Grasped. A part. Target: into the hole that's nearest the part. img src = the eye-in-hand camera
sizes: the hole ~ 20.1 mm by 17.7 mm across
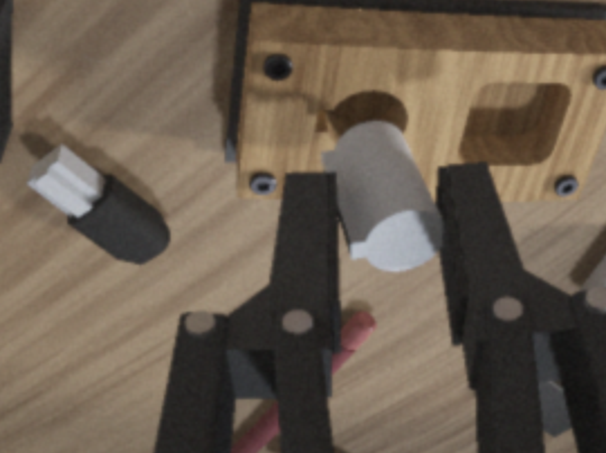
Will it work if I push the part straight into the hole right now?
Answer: No. Tilt the part's back end 6° to the left, pivoting on its tip. Turn it 10° clockwise, as seen from its back end. Shift the part 1.0 mm to the right and 1.3 mm toward the viewer. Then guide it straight in.
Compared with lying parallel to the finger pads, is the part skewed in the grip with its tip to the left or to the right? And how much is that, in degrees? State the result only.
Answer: Left, 11°
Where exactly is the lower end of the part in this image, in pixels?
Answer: [369, 151]
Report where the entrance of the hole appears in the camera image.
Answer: [368, 123]
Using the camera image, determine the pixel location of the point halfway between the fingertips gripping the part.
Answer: [386, 196]
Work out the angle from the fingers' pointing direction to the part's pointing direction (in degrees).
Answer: 11°
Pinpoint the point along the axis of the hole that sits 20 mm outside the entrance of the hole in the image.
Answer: [381, 184]
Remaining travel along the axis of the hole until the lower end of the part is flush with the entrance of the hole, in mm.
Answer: 7.8 mm
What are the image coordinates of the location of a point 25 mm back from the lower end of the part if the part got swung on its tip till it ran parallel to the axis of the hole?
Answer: [387, 235]
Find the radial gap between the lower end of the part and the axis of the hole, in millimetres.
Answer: 1.6 mm
